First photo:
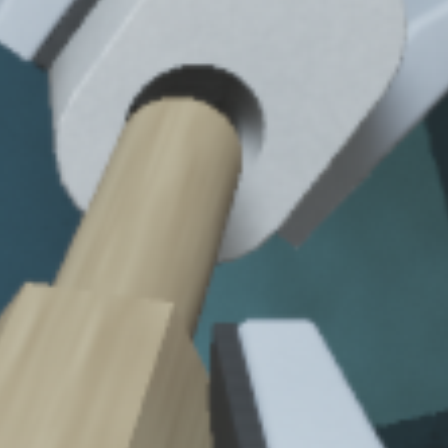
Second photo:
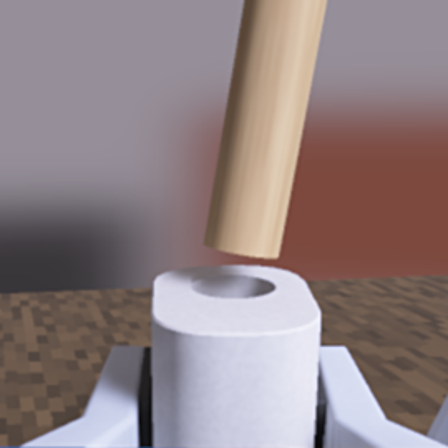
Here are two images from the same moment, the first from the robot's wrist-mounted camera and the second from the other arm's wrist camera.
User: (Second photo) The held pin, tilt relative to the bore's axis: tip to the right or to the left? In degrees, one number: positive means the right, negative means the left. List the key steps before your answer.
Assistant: Tip at (240, 250)
20 mm back along its center line: (271, 76)
If it were straight, that would be at (244, 74)
The difference has a component of 27.7 px to the right
At about 8.87 px/mm, that's 27.7 / 8.87 = 3.1 mm
Its tail end leans asin(3.1 / 20) = 9° that way, so its tip points to the left
Final answer: -9
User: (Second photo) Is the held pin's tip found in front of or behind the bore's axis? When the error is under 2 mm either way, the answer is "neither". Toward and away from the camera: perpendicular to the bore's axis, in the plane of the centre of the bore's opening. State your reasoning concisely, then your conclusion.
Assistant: The second photo: tip at (240, 250), bore at (233, 286)
The first photo: tip at (178, 159), bore at (194, 132)
Let g be the gap along the axis, d the offset away from the second photo's camera, and s the offset to the right in the second photo
s ≈ 0.8 mm
In the second photo it looks 4.3 mm out along the axis: 0.96 g + 0.28 d = 4.3
In the first photo it looks -1.5 mm across the axis (right is positive): -0.81 d - 0.59 s = -1.5
Solving: g = 4.1 mm, d = 1.3 mm
Final answer: neither
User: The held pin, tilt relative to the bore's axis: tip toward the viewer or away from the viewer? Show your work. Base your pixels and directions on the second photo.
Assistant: If it were straight, the held pin would be seen about 76° from end-on
It's seen about 84° from end-on
Its tail end leans 84 - 76 = 8° away from the viewer, so its tip points toward the viewer
Final answer: toward
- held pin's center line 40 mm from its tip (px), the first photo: (88, 408)
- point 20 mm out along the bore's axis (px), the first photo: (220, 236)
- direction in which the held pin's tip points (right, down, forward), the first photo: [0.23, -0.44, 0.87]
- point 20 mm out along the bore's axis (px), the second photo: (236, 114)
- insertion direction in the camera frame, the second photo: [0.01, 0.92, 0.39]
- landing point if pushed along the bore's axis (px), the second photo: (240, 283)
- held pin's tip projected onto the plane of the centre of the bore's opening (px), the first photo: (174, 139)
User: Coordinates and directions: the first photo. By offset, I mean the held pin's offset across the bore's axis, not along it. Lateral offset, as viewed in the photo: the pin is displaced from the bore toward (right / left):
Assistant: Left
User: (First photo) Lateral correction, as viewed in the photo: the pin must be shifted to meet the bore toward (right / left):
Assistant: Right
